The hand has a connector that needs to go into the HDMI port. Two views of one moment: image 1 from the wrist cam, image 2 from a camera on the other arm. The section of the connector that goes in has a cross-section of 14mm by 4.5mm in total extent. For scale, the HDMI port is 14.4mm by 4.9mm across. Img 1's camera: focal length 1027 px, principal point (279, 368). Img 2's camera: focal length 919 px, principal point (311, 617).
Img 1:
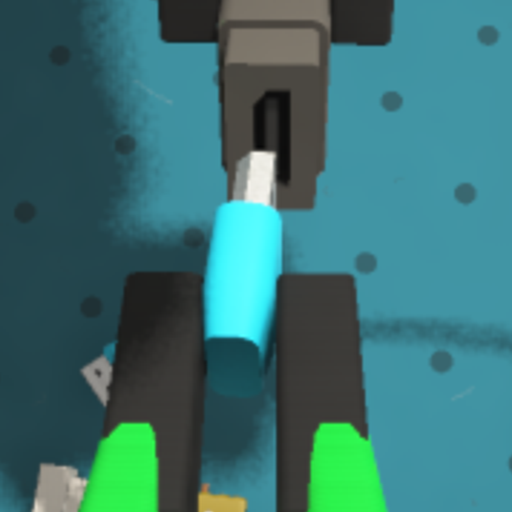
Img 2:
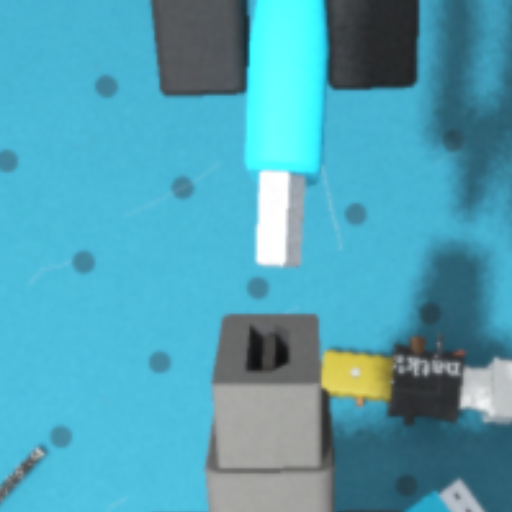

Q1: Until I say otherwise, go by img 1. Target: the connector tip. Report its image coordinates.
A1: (257, 188)

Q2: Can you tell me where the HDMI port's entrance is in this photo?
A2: (271, 140)

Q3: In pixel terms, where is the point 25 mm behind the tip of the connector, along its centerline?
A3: (235, 359)

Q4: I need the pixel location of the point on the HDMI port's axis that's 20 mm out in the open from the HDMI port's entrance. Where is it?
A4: (267, 229)

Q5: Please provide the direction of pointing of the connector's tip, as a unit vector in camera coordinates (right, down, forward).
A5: [0.09, -0.87, 0.49]

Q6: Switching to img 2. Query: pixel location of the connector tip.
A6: (279, 266)

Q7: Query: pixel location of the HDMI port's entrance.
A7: (268, 346)

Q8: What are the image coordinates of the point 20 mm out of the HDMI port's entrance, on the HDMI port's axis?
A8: (262, 157)

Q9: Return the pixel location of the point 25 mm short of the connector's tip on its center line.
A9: (292, 5)

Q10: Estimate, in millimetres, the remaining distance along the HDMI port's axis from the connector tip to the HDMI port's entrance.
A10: 8.5 mm

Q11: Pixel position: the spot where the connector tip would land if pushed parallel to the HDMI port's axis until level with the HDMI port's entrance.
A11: (281, 340)

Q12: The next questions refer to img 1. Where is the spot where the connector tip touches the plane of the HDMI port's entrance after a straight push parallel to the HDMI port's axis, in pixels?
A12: (260, 152)

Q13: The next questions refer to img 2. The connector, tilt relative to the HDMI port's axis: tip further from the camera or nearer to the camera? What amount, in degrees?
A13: nearer, 17°

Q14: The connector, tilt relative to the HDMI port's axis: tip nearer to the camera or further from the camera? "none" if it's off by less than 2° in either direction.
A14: nearer

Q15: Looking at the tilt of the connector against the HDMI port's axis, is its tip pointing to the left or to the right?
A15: left

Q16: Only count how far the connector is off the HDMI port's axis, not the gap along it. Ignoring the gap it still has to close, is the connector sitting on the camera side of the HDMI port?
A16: No

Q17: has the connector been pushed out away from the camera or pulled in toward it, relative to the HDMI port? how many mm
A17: pushed out away from the camera, 1.7 mm

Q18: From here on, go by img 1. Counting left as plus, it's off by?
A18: 1.4 mm

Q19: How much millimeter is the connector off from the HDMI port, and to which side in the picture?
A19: 1.4 mm to the left
